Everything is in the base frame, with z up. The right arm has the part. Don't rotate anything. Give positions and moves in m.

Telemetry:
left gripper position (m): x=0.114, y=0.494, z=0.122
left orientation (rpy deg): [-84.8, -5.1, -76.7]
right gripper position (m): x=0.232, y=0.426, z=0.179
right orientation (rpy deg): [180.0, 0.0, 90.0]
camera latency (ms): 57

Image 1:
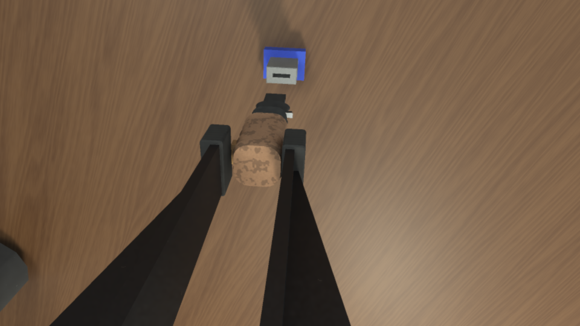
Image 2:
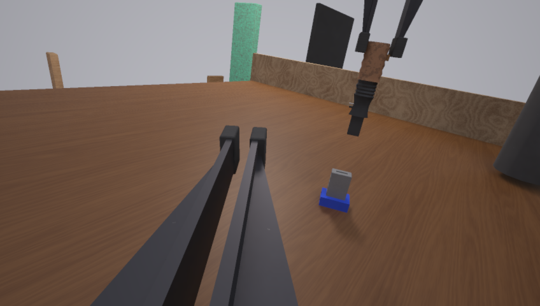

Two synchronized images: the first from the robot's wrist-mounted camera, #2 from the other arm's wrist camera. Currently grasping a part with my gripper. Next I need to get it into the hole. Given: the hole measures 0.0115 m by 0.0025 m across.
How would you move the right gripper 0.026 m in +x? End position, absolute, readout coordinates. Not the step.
x=0.258, y=0.426, z=0.179
